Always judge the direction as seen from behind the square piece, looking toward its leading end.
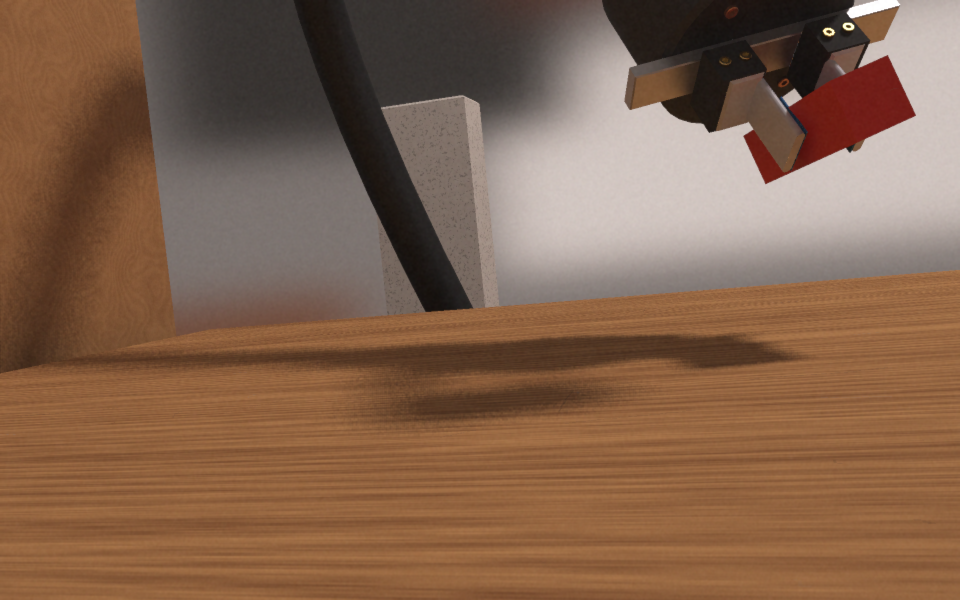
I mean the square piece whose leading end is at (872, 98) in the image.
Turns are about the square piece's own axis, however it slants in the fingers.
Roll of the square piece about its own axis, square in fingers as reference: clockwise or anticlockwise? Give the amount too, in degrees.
7° clockwise
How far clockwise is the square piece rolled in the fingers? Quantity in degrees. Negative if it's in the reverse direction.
+7
